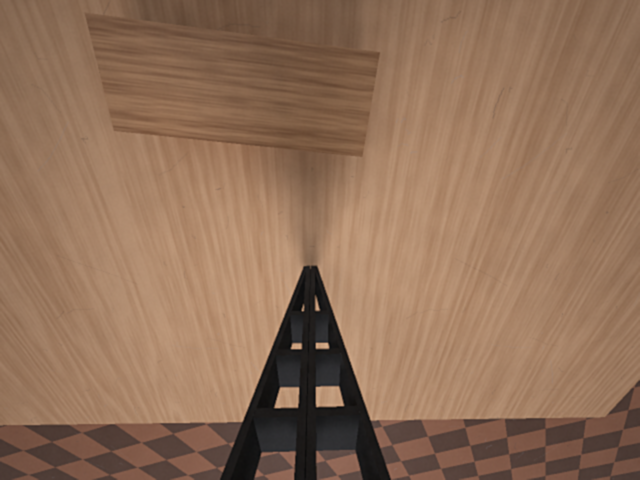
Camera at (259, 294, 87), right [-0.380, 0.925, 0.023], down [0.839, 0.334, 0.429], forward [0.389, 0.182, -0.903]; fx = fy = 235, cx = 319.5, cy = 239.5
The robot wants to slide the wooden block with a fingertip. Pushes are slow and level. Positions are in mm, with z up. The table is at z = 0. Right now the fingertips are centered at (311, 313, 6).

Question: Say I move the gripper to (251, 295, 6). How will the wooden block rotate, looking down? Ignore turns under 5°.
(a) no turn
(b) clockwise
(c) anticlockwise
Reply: c
